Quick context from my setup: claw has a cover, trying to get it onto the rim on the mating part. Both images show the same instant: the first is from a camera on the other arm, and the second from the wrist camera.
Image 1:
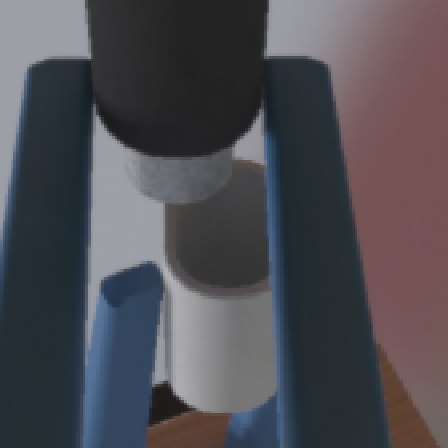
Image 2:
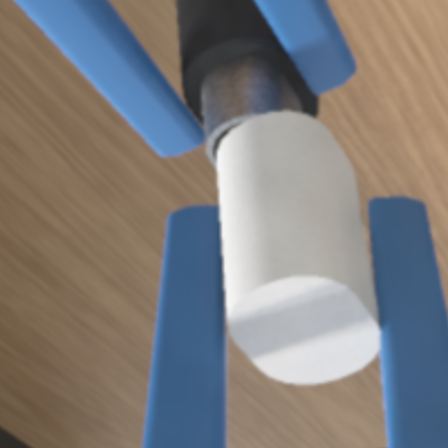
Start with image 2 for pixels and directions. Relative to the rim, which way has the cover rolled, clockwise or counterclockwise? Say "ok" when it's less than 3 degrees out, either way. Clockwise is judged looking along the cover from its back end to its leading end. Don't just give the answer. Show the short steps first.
Across its leading end, its midline runs from (234, 191) to (340, 145)
Matched to the rim, that would run from (233, 190) to (340, 146)
So it's rolled about 1° counterclockwise
So: ok
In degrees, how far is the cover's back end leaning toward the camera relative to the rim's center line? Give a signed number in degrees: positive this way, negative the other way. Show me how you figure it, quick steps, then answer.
Leading end at (286, 168)
20 mm back along its center line: (300, 286)
If it were straight, that would be at (303, 290)
The difference has a component of 4.6 px toward the camera
At about 5.24 px/mm, that's 4.6 / 5.24 = 0.9 mm
Its back end leans asin(0.9 / 20) = 3° that way, so its leading end points away from the camera
So: 3
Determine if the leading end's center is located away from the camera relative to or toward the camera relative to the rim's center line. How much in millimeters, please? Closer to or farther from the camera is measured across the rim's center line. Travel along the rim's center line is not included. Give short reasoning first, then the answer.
Image 2: leading end at (286, 168), rim at (259, 158)
Image 1: leading end at (228, 224), rim at (178, 141)
Let g be the gap along the axis, d the offset away from image 2's camera, and s the offset to the right in image 2
s ≈ 3.5 mm
In image 2 it looks 1.7 mm out along the axis: 0.71 g + 0.7 d - 0.01 s = 1.7
In image 1 it looks 9.6 mm out along the axis: 0.59 g - 0.76 d - 0.29 s = 9.6
Solving: g = 9.2 mm, d = -6.8 mm
So: Toward, 6.8 mm
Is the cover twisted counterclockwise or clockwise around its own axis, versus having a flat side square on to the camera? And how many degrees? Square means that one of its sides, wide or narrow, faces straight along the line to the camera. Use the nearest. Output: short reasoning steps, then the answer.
Across its leading end, its midline runs from (234, 191) to (340, 145)
Square to the camera, that would run from (227, 175) to (345, 161)
So it's rolled about 22° counterclockwise
So: Counterclockwise, 22 degrees
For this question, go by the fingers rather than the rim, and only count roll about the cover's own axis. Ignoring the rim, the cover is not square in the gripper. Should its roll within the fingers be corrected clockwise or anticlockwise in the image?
Clockwise
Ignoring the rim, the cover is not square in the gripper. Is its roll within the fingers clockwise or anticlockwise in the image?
Anticlockwise
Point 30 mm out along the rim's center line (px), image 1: (179, 277)
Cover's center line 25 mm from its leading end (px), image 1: (224, 336)
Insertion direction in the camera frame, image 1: [0.01, -0.58, -0.81]
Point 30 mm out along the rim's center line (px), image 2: (280, 333)
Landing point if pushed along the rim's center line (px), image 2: (279, 118)
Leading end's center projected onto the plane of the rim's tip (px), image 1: (230, 179)
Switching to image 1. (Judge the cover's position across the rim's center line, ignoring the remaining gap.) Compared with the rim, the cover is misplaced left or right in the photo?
Right
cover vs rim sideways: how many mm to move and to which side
5.8 mm, left
